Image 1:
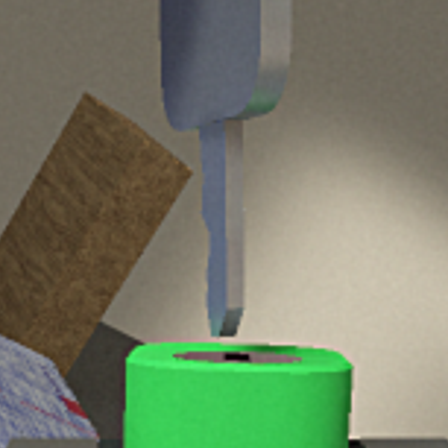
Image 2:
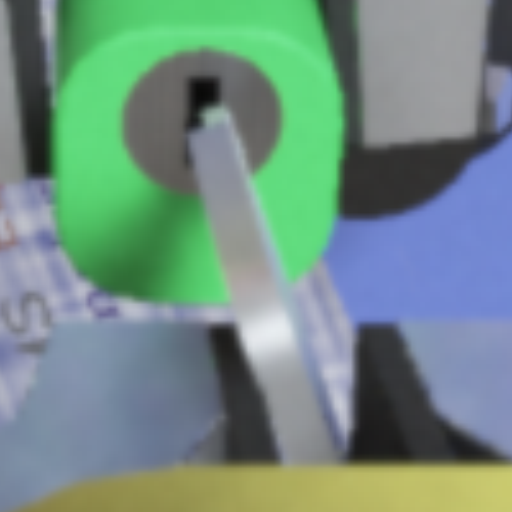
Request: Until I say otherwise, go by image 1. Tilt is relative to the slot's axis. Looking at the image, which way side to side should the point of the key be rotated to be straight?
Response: Left
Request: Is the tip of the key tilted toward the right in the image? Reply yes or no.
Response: yes
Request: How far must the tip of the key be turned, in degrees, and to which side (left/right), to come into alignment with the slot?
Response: 3 degrees, left
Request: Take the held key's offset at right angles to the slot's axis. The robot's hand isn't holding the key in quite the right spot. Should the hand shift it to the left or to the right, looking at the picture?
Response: It should shift it to the right.
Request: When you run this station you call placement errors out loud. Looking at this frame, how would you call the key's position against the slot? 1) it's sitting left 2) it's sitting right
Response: 1
